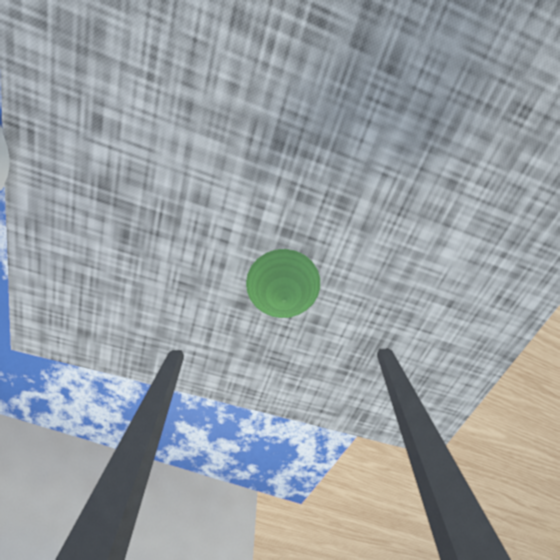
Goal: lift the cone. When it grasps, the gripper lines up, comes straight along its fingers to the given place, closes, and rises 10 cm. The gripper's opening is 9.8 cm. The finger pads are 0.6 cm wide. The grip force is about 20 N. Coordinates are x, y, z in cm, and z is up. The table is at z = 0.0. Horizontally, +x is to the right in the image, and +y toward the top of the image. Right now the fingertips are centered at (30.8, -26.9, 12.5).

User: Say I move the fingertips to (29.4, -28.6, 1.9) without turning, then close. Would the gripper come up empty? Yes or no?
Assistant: Yes
